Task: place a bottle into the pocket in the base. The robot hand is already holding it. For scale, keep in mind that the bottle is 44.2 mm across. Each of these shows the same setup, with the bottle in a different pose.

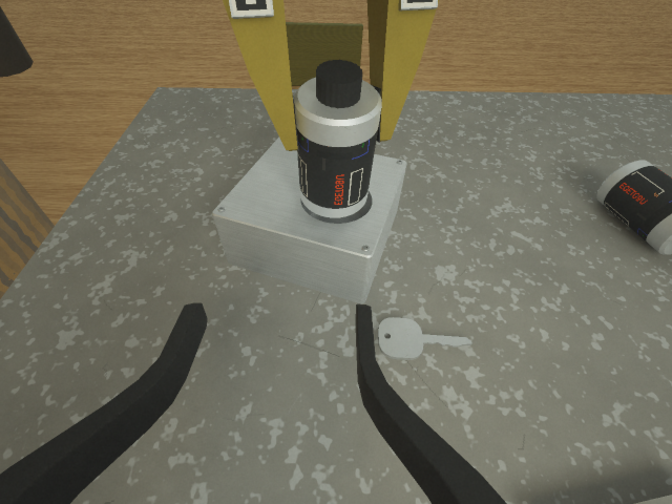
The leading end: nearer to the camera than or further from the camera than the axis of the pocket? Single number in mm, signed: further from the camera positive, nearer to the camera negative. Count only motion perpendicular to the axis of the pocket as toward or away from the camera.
-1.9

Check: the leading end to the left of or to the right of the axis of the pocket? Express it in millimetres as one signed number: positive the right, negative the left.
-2.0

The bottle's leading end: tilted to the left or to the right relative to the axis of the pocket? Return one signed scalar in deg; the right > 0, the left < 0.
-0.8

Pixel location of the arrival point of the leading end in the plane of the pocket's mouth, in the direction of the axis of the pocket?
(333, 200)

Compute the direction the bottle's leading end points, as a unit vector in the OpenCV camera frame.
[-0.04, 0.57, 0.82]

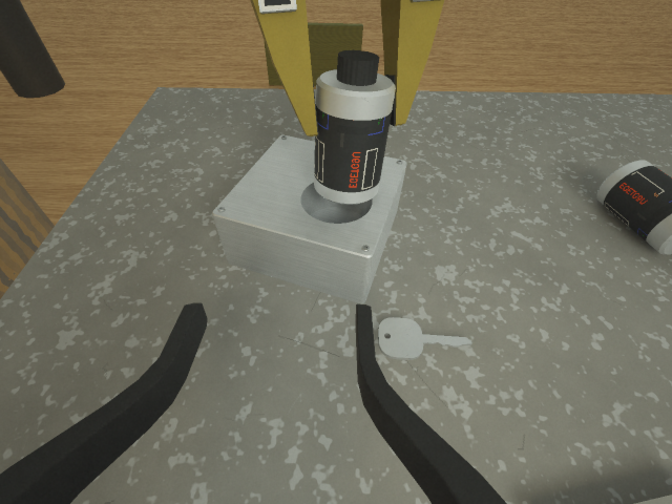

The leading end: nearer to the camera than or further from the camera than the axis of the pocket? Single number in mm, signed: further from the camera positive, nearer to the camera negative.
9.1

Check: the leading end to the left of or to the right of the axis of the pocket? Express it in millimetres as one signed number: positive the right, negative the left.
6.1

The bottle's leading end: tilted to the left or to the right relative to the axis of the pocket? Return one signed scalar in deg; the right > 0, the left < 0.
-1.9

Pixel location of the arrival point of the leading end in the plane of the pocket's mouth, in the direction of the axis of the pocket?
(345, 190)

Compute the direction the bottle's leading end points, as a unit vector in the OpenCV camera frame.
[-0.06, 0.74, 0.67]

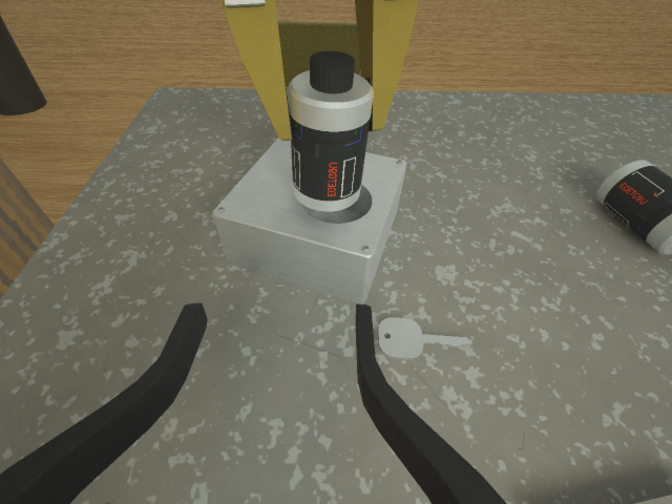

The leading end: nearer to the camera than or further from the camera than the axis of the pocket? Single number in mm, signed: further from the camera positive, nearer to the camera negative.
0.2

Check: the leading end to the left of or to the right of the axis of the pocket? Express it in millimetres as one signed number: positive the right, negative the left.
-6.8

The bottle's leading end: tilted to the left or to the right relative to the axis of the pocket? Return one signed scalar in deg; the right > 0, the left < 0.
-1.7

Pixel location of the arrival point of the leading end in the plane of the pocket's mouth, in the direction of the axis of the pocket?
(326, 198)

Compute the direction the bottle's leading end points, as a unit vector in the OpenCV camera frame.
[-0.06, 0.66, 0.75]

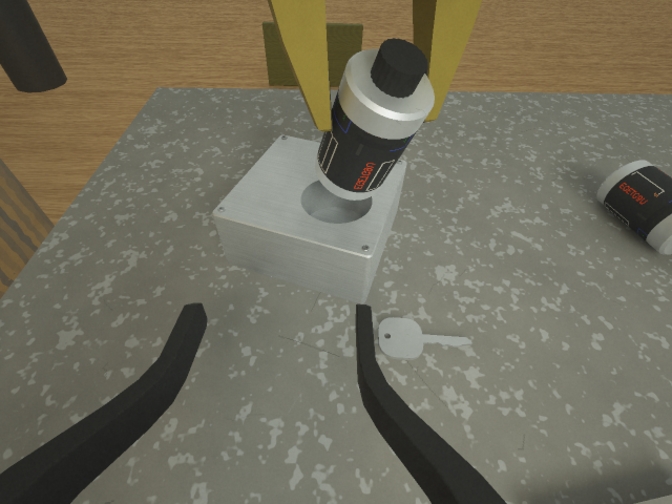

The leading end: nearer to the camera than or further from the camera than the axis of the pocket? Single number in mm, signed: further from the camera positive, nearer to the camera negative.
0.8

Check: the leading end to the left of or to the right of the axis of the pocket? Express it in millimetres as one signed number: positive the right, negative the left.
6.7

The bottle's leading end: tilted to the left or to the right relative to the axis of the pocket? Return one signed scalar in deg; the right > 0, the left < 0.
-14.5

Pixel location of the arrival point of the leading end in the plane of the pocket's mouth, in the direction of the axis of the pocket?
(346, 198)

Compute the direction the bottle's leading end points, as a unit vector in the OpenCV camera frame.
[-0.26, 0.40, 0.88]

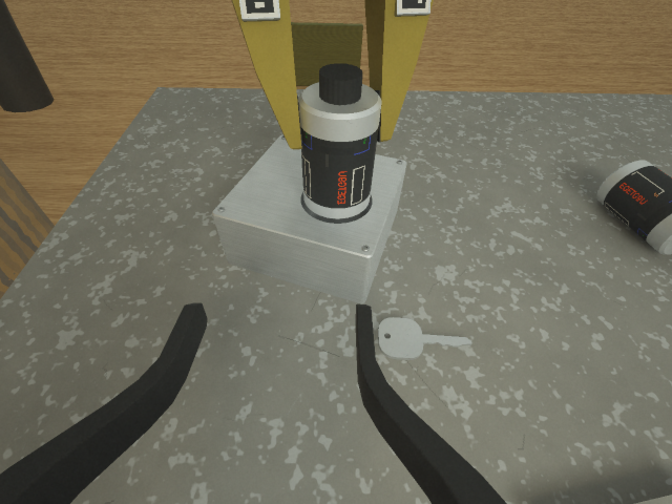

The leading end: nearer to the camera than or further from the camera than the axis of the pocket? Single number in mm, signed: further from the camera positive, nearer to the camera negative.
0.0

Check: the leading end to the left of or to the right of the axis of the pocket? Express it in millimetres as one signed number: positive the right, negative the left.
0.0

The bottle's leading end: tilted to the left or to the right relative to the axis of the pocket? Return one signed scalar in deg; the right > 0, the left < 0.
0.0

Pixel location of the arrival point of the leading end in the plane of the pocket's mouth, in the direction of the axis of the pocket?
(336, 198)

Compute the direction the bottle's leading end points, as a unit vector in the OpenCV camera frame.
[-0.03, 0.67, 0.74]
